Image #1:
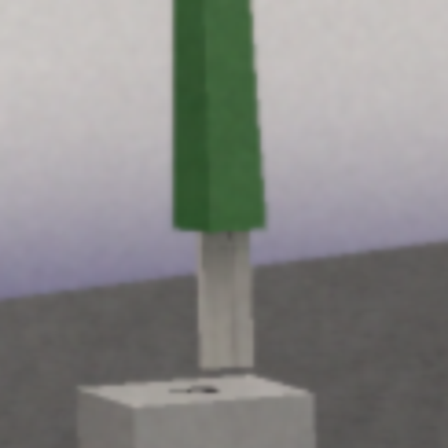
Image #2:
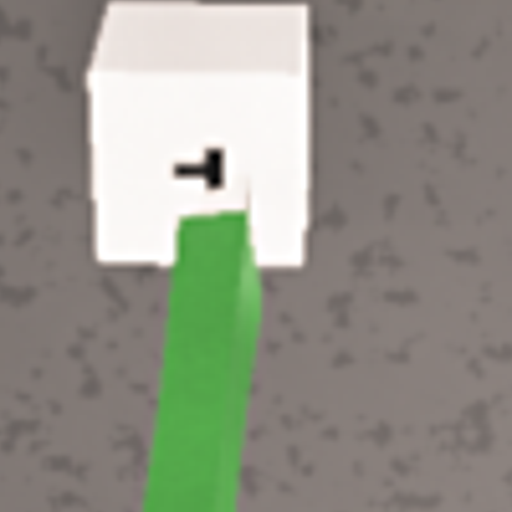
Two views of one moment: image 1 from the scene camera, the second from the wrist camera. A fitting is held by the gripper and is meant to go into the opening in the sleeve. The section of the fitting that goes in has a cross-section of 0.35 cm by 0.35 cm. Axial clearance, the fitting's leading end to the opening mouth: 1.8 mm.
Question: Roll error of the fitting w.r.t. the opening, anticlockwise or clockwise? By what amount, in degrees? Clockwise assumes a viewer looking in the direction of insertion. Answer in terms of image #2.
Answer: anticlockwise, 6°
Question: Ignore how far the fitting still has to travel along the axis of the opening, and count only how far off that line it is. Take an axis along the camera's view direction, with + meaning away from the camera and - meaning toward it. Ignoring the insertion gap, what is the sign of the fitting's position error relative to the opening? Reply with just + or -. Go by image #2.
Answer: +
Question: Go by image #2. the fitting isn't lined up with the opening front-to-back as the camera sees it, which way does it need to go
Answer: forward, toward the camera
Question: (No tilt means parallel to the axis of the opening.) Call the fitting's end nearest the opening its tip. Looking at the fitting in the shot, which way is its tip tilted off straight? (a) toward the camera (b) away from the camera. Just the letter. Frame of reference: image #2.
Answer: b
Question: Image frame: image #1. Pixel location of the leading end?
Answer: (223, 367)
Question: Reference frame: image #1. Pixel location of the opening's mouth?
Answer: (193, 390)
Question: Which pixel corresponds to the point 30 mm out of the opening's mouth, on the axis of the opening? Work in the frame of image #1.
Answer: (180, 8)
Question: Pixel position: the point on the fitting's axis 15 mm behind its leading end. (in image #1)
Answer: (217, 176)
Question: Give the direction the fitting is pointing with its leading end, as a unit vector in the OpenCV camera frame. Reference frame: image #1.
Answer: [0.03, 1.00, 0.06]
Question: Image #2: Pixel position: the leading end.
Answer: (227, 196)
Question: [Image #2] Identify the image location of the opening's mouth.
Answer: (197, 170)
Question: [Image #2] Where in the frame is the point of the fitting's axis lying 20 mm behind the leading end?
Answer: (212, 320)
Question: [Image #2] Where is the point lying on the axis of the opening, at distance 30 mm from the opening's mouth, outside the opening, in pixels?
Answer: (164, 374)
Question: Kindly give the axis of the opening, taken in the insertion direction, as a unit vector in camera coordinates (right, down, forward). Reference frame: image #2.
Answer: [-0.01, -0.50, 0.87]
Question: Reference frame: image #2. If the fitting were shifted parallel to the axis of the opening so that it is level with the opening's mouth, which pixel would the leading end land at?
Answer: (228, 185)
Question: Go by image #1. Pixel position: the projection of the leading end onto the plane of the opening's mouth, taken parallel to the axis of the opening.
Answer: (224, 390)
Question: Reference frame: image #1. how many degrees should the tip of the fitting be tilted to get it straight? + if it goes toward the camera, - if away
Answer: -2°
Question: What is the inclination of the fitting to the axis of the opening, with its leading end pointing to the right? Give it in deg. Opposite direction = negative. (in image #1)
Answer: 0
